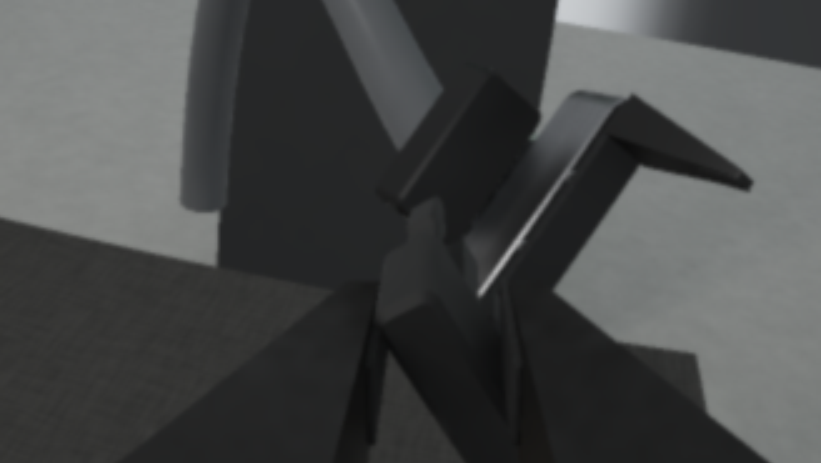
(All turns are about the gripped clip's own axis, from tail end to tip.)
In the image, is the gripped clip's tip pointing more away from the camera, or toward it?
away

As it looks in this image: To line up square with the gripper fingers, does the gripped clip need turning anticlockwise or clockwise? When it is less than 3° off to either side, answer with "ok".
clockwise
